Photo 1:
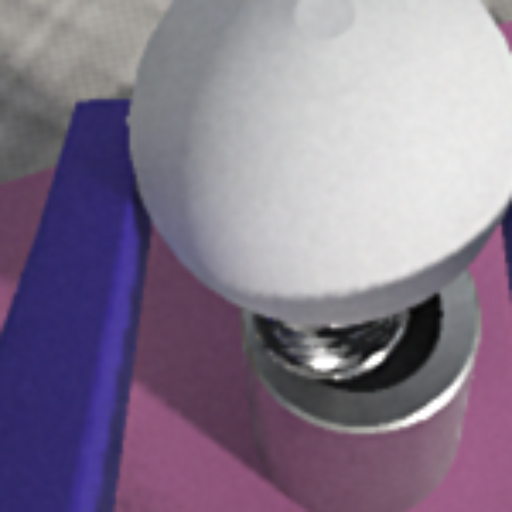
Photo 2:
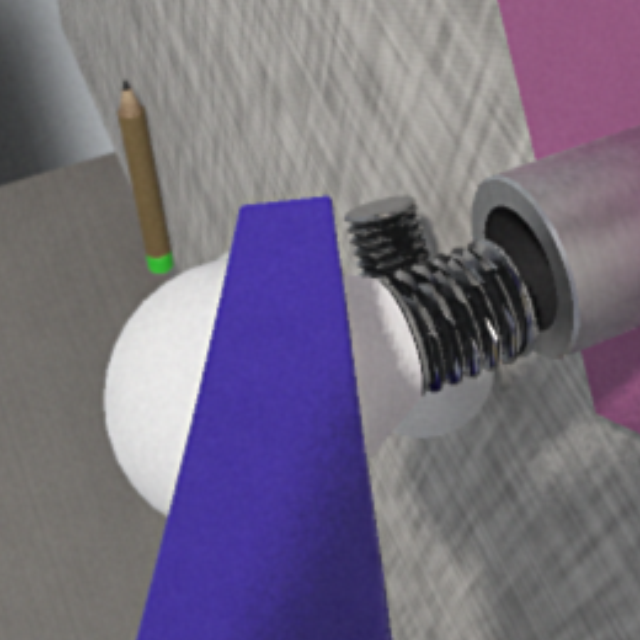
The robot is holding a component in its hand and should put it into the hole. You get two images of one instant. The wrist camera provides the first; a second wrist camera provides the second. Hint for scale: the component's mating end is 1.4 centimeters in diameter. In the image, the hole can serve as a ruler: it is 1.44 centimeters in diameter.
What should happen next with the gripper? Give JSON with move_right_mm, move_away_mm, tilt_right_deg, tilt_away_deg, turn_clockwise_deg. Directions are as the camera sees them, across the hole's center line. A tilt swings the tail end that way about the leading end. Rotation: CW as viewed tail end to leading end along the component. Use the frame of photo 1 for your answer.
{"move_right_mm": 2.8, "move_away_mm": 0.4, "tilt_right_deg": 0, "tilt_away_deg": -1, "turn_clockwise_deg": 0}
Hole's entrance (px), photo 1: (360, 312)
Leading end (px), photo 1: (329, 306)
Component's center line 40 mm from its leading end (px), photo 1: (325, 53)
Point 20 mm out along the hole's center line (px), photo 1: (365, 208)
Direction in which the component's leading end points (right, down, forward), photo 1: [0.01, 0.61, 0.79]
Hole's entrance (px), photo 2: (519, 268)
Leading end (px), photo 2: (505, 297)
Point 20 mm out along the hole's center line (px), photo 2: (354, 330)
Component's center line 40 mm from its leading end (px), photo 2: (158, 427)
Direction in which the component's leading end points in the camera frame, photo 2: [0.91, -0.30, 0.28]
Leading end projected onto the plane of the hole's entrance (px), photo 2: (521, 291)
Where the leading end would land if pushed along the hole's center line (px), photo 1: (329, 316)
